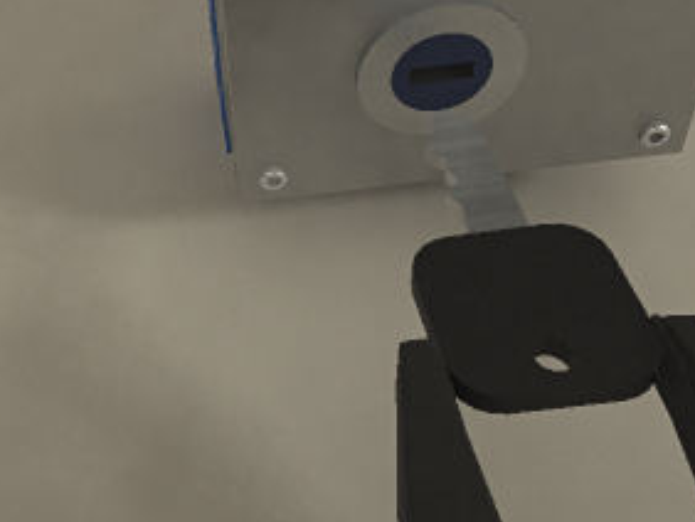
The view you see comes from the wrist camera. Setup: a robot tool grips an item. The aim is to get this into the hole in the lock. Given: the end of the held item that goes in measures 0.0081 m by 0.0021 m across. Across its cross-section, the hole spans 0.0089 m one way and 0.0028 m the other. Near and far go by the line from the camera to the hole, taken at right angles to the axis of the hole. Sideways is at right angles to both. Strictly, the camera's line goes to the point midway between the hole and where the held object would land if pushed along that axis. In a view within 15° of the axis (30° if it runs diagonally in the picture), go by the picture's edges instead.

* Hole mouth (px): (441, 73)
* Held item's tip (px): (438, 116)
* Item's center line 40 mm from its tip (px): (551, 363)
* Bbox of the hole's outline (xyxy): [408, 61, 474, 84]
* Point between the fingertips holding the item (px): (537, 342)
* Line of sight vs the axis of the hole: 42°
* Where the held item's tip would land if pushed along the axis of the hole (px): (421, 75)
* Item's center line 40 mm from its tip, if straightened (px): (538, 365)
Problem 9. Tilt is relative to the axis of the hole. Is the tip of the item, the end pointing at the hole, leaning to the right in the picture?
No
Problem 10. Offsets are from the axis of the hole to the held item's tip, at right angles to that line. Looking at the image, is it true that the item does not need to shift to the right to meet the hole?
No
